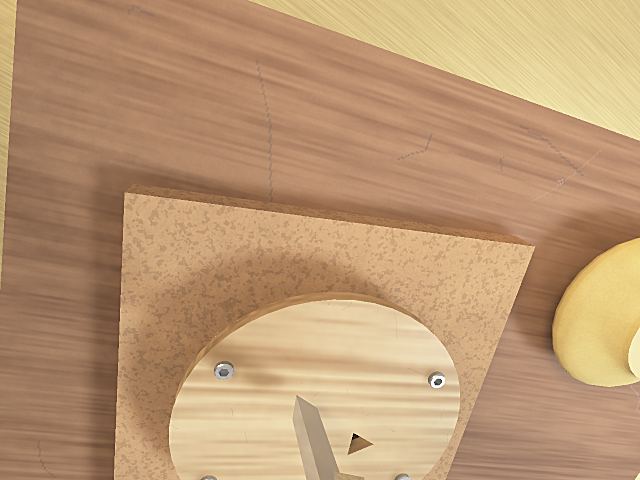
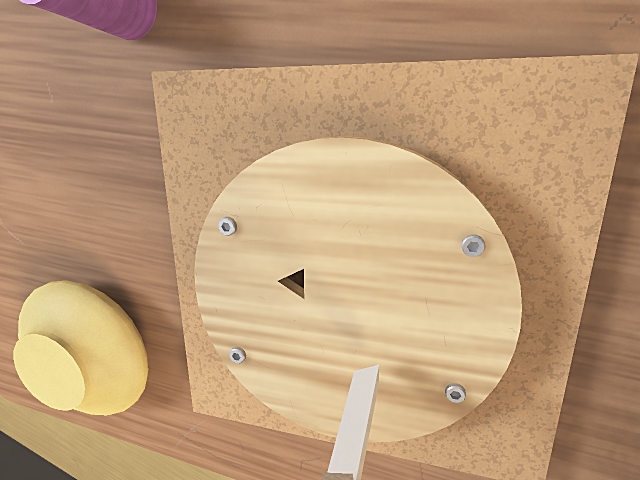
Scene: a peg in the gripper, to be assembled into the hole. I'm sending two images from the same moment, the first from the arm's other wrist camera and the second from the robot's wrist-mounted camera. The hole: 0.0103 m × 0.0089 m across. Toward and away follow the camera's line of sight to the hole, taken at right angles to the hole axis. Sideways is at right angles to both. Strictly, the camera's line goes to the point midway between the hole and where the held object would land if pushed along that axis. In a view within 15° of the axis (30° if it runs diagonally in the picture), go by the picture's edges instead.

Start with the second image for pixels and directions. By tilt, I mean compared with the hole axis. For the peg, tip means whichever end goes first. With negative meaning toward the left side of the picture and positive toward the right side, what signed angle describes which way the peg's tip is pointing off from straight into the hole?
-4°
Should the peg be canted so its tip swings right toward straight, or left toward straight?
Right
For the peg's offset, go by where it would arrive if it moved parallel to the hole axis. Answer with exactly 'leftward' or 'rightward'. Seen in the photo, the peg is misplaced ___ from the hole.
rightward
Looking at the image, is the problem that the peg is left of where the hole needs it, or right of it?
It's right of it.
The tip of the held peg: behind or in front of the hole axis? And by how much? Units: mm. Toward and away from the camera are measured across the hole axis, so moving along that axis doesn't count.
behind, 10.7 mm
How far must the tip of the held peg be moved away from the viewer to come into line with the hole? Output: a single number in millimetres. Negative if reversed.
-10.7
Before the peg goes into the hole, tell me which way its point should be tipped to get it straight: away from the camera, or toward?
Away
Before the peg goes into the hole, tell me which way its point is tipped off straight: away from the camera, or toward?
Toward
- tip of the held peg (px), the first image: (302, 407)
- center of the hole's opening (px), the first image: (358, 444)
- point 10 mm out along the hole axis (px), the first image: (366, 468)
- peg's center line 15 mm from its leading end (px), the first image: (311, 439)
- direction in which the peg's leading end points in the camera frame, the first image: [-0.19, -0.19, 0.96]
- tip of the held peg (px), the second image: (370, 373)
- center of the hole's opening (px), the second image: (294, 283)
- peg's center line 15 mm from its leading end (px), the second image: (361, 415)
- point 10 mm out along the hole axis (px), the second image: (283, 296)
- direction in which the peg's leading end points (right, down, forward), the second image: [0.28, -0.46, 0.84]
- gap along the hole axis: 7.8 mm
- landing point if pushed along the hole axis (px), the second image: (374, 358)
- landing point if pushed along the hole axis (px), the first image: (298, 390)
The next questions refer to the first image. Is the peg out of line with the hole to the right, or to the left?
left
